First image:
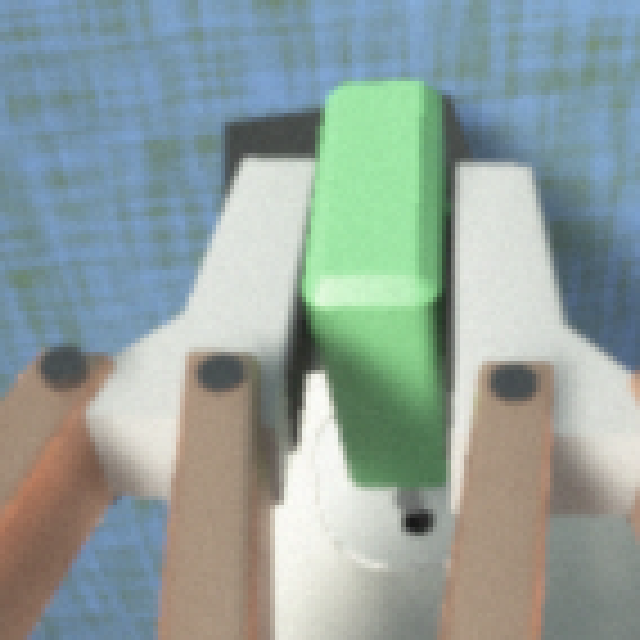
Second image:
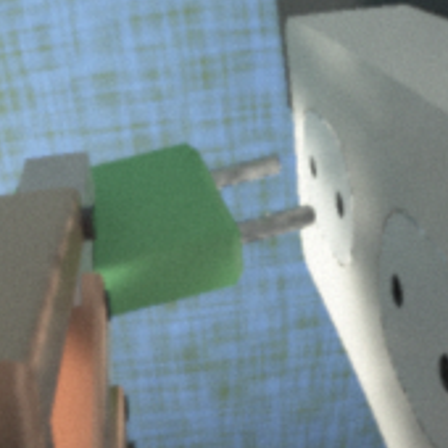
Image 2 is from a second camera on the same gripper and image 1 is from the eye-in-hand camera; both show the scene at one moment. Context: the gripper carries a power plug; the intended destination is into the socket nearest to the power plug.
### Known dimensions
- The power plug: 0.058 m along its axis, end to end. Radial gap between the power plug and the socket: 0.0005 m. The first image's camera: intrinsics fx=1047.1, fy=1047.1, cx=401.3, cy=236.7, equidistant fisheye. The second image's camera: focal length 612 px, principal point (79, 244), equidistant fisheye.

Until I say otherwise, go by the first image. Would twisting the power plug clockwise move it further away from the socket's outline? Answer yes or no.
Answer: Yes
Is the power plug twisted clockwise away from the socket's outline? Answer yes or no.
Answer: Yes
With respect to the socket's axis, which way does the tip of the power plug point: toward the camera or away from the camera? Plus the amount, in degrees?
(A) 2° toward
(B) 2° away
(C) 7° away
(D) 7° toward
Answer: C
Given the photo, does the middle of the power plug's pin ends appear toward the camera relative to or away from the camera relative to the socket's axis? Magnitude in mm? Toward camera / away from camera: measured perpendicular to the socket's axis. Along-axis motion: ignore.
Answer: Toward, 0.4 mm
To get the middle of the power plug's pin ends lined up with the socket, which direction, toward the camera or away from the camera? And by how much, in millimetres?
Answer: Away, 0.4 mm
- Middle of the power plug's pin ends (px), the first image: (411, 447)
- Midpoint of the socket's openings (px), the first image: (408, 472)
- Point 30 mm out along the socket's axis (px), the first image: (396, 337)
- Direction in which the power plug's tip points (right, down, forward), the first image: [0.08, 0.67, 0.73]
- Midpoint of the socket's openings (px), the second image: (325, 184)
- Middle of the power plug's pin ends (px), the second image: (295, 186)
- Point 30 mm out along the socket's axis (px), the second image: (182, 207)
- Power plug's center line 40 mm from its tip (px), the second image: (102, 235)
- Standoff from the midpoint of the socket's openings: 6.6 mm
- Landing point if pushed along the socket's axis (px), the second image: (325, 182)
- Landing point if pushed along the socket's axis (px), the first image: (414, 473)
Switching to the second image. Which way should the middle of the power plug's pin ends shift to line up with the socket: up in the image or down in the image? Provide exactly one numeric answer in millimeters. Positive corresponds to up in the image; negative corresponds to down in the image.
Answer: -0.5
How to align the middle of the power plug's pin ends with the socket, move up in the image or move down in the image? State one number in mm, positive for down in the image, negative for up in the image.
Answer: 0.5
